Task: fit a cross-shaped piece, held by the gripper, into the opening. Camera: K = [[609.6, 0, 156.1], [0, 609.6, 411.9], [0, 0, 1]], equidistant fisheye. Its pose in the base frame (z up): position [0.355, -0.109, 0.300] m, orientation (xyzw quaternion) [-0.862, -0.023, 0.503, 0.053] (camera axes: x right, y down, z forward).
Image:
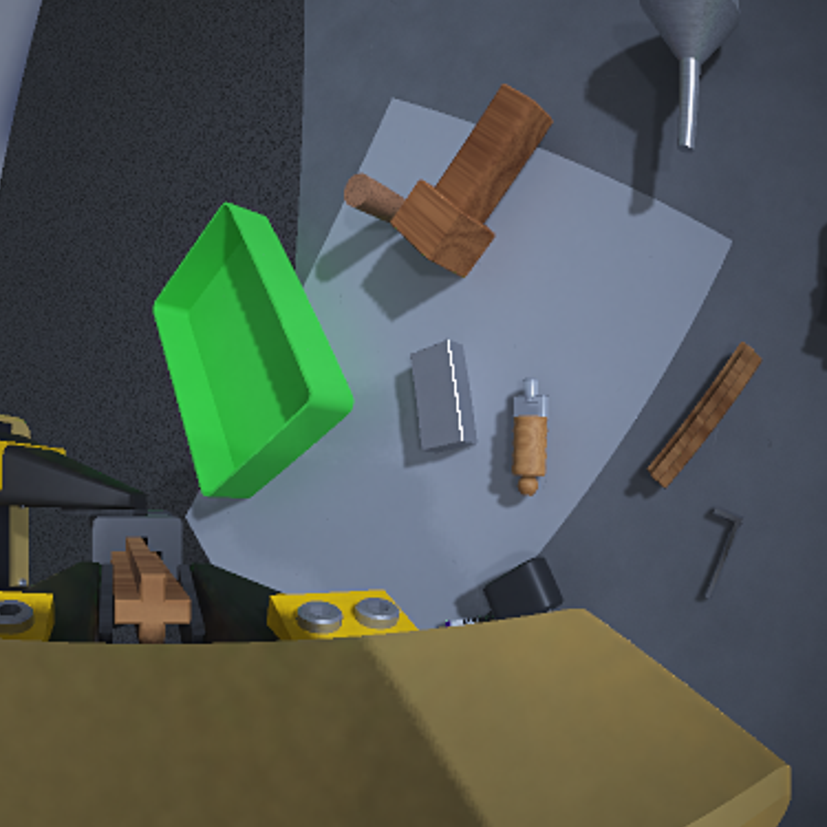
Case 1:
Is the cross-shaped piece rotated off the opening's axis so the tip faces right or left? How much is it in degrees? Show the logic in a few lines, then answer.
Tip at [133, 559]
50 mm back along its center line: [143, 586]
If it were straight, that would be at [146, 581]
The difference has a component of 3.5 px left
At about 4.58 px/mm, that's 3.5 / 4.58 = 0.8 mm
Its rear end leans asin(0.8 / 50) = 1° that way, so its tip points right
=> right, 1°
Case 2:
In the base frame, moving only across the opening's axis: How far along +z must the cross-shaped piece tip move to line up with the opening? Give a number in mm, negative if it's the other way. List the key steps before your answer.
Move right ≈ 1.7 mm, along [0.41, 0.09, -0.91]
Move down in the image ≈ 1.2 mm, along [0.11, -0.99, -0.04]
z: 1.7 × -0.91 + 1.2 × -0.04 = -1.6 mm
=> -1.6
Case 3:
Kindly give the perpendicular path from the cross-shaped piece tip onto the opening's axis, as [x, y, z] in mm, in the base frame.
[0.8, -1.0, -1.6]
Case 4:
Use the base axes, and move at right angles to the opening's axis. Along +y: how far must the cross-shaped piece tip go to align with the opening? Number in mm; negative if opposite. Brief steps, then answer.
Move right ≈ 1.7 mm, along [0.41, 0.09, -0.91]
Move down in the image ≈ 1.2 mm, along [0.11, -0.99, -0.04]
y: 1.7 × 0.09 + 1.2 × -0.99 = -1.0 mm
=> -1.0
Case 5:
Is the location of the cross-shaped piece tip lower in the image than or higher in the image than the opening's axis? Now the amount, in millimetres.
higher, 1.2 mm
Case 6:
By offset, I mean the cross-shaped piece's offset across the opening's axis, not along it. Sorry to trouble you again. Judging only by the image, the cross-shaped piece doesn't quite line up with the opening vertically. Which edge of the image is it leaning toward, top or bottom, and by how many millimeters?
Top, 1.2 mm
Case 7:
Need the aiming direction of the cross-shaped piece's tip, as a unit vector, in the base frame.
[-0.90, -0.06, -0.43]
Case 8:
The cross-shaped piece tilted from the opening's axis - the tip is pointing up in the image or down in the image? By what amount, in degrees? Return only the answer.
up, 1°
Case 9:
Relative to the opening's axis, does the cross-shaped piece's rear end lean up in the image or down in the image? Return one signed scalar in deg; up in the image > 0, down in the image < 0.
-1
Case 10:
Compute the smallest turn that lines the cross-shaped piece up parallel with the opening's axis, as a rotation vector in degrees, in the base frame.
[-1, 1, 1]
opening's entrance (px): [137, 561]
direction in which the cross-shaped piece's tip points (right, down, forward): [-0.08, 0.12, 0.99]
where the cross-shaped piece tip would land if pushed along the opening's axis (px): [132, 557]
